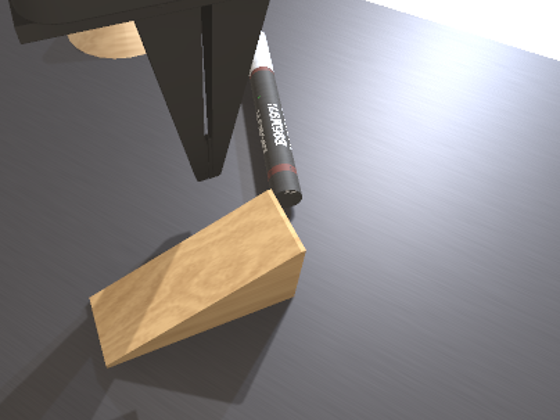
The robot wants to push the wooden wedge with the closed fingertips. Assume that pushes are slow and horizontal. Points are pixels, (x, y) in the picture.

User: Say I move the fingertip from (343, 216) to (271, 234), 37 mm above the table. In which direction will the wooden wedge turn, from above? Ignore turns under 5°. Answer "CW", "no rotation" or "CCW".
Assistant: no rotation
